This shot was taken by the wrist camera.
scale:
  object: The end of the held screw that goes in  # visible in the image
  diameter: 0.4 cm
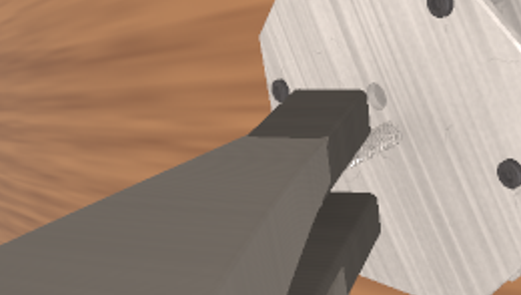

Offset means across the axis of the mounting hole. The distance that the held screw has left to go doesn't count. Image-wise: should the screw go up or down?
Up

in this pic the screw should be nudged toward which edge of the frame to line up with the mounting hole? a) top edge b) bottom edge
a

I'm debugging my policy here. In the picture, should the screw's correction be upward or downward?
Upward

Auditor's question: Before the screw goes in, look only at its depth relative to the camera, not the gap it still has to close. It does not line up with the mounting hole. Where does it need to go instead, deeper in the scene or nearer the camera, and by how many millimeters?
Deeper in the scene, 3.4 mm
